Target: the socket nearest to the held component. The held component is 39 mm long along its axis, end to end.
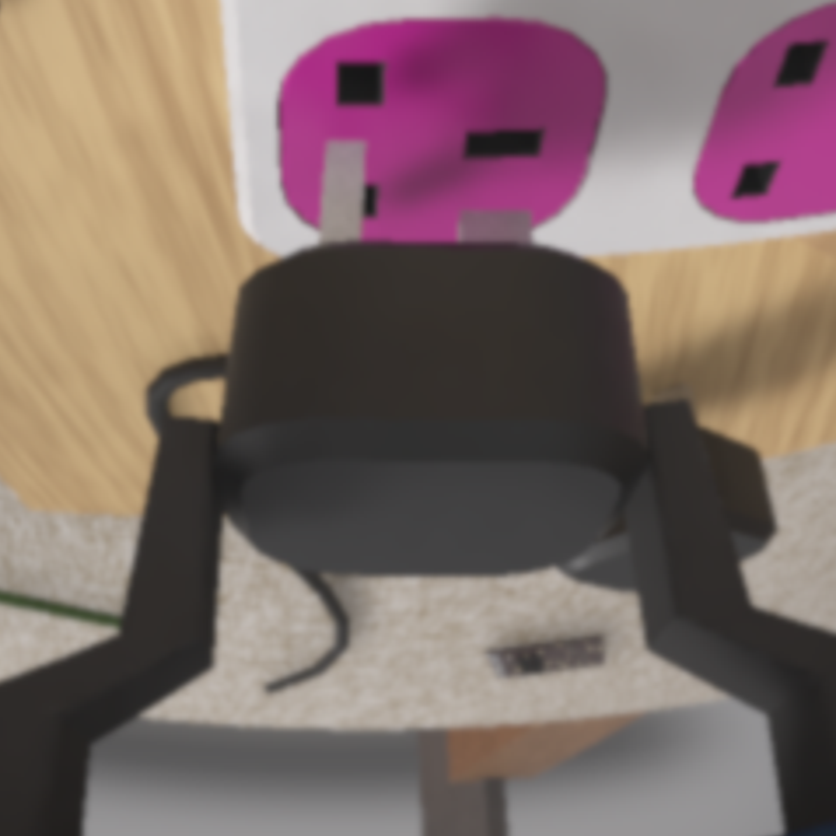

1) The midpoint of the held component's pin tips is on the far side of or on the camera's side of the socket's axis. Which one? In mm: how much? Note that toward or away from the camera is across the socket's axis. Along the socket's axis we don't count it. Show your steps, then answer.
Leading end at [428, 216], socket at [439, 146]
Gap along the axis ≈ 7.4 mm
Pushed straight in, it lands at [424, 167]
Its miss has a component of 19.9 px away from the camera
Scale that way ≈ 5.13 px/mm
Offset = 19.9 / 5.13 = 3.9 mm
Final answer: far side, 3.9 mm
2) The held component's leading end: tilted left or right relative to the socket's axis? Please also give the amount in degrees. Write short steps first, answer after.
Leading end at [428, 216]
30 mm back along its center line: [427, 449]
If it were straight, that would be at [444, 449]
The difference has a component of 16.8 px left
At about 10.25 px/mm, that's 16.8 / 10.25 = 1.6 mm
Its back end leans asin(1.6 / 30) = 3° that way, so its leading end points right
Final answer: right, 3 degrees
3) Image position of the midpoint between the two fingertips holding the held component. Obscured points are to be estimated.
[426, 446]
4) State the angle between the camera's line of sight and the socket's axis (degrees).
51 degrees
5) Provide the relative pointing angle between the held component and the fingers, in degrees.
3 degrees
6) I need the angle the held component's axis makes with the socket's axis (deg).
3 degrees
